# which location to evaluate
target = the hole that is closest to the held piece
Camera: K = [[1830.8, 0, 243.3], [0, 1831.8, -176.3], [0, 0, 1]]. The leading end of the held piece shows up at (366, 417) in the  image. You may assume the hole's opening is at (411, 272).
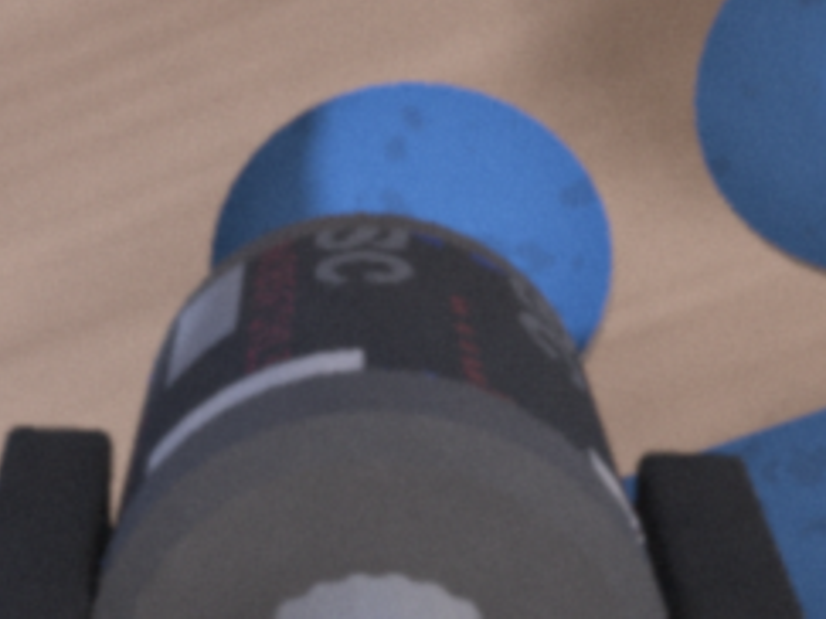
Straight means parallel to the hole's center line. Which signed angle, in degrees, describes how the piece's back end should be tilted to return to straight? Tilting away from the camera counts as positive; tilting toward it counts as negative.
+7°
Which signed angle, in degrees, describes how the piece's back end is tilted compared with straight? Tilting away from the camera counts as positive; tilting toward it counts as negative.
-7°
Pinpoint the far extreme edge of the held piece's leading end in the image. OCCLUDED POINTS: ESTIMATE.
(383, 602)
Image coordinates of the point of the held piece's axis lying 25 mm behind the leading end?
(373, 584)
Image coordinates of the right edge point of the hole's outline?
(615, 256)
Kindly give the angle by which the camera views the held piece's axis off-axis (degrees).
24°
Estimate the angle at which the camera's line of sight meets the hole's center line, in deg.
27°
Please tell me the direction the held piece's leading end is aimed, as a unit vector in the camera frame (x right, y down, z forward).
[0.05, -0.11, 0.99]
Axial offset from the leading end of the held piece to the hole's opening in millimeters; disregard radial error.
23.8 mm
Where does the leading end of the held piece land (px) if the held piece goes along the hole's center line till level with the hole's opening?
(358, 274)
